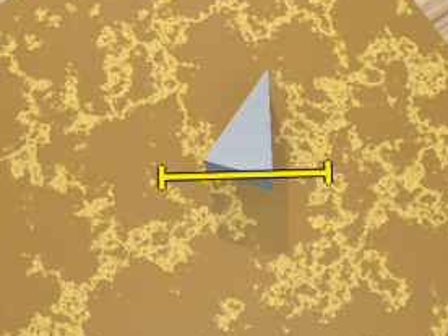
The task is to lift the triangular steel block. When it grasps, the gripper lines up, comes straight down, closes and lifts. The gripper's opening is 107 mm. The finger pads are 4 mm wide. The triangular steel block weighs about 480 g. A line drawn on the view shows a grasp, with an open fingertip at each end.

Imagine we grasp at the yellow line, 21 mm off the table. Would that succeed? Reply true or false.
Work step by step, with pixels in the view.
Open fingertips: [161, 177] and [328, 172]
Way in: clear.
The fingers overlap it by 18 mm from their tips.
They meet a corner or a slope.
That's too steep for friction to hold.
Answer: false
